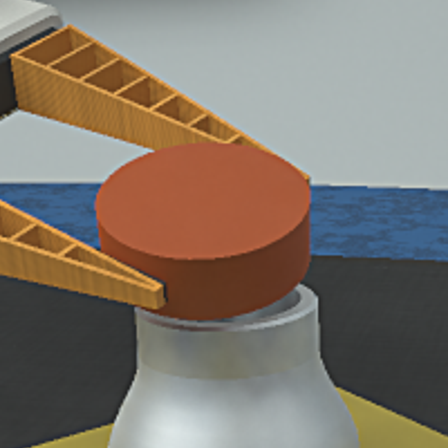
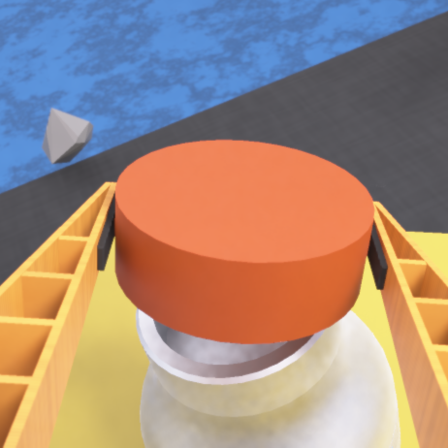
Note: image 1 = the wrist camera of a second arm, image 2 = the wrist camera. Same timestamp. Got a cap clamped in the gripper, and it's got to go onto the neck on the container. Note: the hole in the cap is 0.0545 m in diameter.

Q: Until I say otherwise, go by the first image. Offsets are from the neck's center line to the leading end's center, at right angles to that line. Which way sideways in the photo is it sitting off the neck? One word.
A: left
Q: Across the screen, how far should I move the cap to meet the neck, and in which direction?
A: 5.0 mm to the right
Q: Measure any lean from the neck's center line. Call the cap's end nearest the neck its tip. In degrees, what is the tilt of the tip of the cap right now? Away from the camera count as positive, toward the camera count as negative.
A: +21°
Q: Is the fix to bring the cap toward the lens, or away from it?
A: Away from the lens, 0.8 mm.
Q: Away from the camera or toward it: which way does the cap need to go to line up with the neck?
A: away
